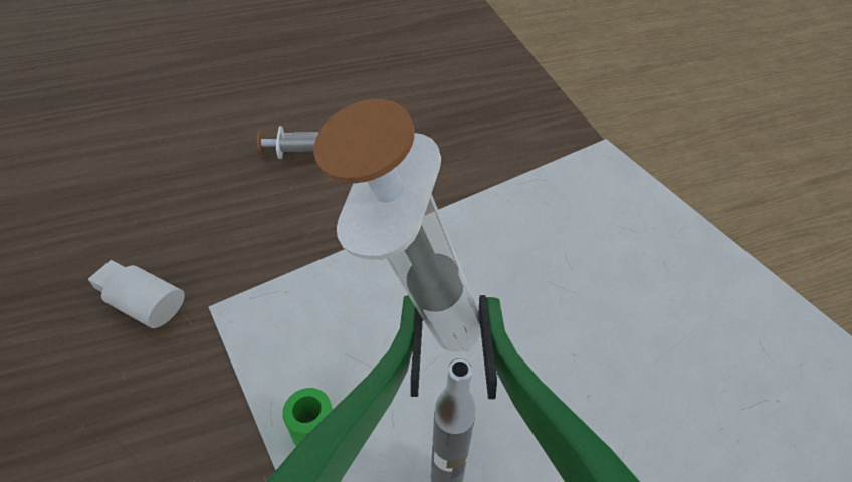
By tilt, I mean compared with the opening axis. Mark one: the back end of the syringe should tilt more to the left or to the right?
right

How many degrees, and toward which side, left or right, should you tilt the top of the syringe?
14 degrees, right

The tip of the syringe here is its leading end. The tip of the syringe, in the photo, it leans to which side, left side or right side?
right

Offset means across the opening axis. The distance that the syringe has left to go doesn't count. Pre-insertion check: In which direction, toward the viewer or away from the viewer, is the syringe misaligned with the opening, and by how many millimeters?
Away from the viewer, 1.6 mm

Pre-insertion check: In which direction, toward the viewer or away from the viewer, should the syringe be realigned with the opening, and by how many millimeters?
Toward the viewer, 1.6 mm

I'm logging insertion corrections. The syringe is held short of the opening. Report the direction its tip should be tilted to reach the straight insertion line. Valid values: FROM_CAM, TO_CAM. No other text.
TO_CAM

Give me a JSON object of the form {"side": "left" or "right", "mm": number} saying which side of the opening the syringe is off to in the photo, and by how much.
{"side": "right", "mm": 1.2}

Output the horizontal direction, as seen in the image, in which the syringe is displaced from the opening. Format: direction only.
right
